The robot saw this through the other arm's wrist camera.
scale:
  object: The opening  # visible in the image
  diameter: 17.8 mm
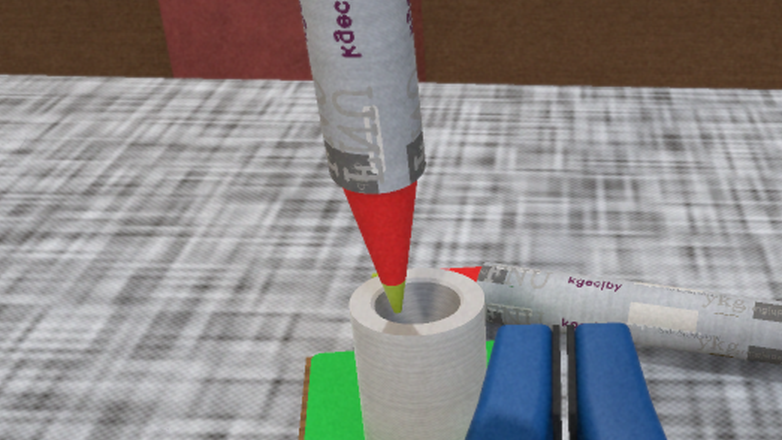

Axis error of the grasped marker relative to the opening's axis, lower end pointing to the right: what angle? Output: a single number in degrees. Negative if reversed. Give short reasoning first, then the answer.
Lower end at (397, 310)
50 mm back along its center line: (366, 85)
If it were straight, that would be at (376, 65)
The difference has a component of 10.4 px to the left
At about 5.91 px/mm, that's 10.4 / 5.91 = 1.8 mm
Its upper end leans asin(1.8 / 50) = 2° that way, so its lower end points to the right
So: +2

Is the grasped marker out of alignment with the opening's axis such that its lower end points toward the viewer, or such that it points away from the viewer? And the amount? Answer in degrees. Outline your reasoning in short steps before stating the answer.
If it were straight, the grasped marker would be seen about 59° from end-on
It's seen about 50° from end-on
Its upper end leans 59 - 50 = 9° toward the viewer, so its lower end points away from the viewer
So: Away, 9 deg

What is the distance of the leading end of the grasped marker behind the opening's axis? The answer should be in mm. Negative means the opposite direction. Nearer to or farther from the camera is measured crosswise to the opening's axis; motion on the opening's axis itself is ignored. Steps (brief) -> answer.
Lower end at (397, 310), opening at (417, 299)
Gap along the axis ≈ 0.3 mm
Pushed straight in, it lands at (397, 311)
Its miss has a component of 10.4 px toward the viewer
Scale that way ≈ 2.48 px/mm
Offset = 10.4 / 2.48 = 4.2 mm
So: -4.2

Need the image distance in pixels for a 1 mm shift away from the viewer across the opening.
2.4

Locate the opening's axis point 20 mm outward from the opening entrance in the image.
(410, 211)

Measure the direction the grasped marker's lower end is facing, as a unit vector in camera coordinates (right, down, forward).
[-0.02, 0.73, 0.69]

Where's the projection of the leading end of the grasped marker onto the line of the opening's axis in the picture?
(417, 298)
